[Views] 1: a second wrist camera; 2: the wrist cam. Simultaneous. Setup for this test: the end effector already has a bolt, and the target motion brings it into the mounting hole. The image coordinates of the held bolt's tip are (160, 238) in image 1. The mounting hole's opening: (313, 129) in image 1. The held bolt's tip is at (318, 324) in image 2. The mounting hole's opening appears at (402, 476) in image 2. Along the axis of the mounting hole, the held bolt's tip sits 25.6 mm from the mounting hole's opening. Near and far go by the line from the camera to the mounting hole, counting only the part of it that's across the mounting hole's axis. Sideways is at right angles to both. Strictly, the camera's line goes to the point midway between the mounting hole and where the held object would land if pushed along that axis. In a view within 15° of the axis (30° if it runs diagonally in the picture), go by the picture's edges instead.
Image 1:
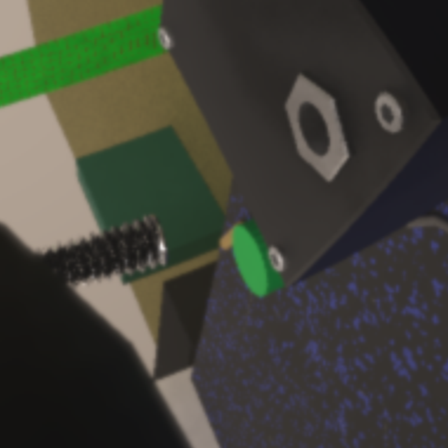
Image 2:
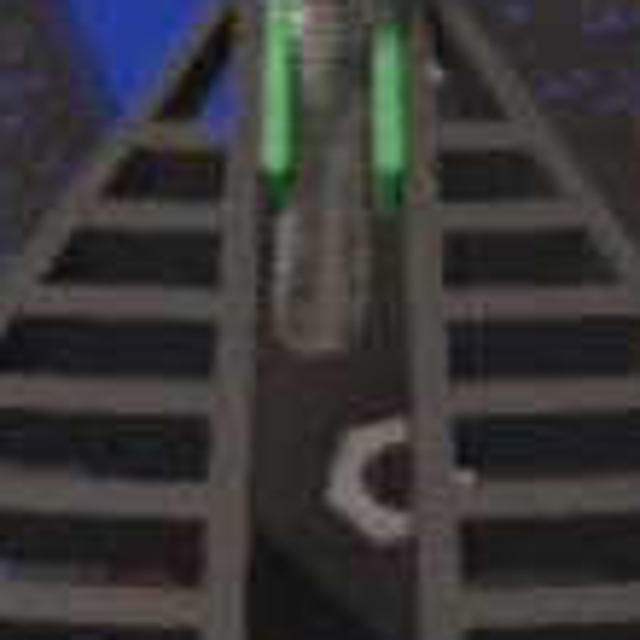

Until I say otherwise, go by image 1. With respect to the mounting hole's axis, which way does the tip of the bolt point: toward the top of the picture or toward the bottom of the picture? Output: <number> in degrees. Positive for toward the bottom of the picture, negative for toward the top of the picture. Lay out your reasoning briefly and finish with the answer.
Tip at (160, 238)
10 mm back along its center line: (93, 258)
If it were straight, that would be at (95, 262)
The difference has a component of 4.2 px toward the top of the picture
At about 6.82 px/mm, that's 4.2 / 6.82 = 0.6 mm
Its back end leans asin(0.6 / 10) = 3° that way, so its tip points toward the bottom of the picture
Final answer: 3

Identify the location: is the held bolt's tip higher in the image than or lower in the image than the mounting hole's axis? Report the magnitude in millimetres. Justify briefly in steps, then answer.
Tip at (160, 238), mounting hole at (313, 129)
Gap along the axis ≈ 25.6 mm
Pushed straight in, it lands at (309, 175)
Its miss has a component of 40.1 px toward the bottom of the picture
Scale that way ≈ 6.58 px/mm
Offset = 40.1 / 6.58 = 6.1 mm
Final answer: lower, 6.1 mm

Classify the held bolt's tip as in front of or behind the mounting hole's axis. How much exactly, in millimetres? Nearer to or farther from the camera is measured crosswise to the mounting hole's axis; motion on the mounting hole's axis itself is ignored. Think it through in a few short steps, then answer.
Image 1: tip at (160, 238), mounting hole at (313, 129)
Image 2: tip at (318, 324), mounting hole at (402, 476)
Let g be the gap along the axis, d the offset away from image 1's camera, and s the offset downward in image 1
s ≈ 6.1 mm
In image 1 it looks 25.7 mm out along the axis: 0.89 g + 0.47 d - 0.02 s = 25.7
In image 2 it looks -8.8 mm across the axis (right is positive): -0.53 d - 0.85 s = -8.8
Solving: g = 25.4 mm, d = 6.8 mm
Final answer: behind, 6.8 mm
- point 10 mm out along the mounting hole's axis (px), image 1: (256, 154)
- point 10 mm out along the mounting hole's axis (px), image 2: (405, 432)
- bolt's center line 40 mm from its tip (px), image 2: (332, 17)
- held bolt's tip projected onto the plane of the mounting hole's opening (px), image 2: (320, 450)

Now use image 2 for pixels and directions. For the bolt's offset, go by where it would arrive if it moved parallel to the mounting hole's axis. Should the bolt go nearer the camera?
Yes
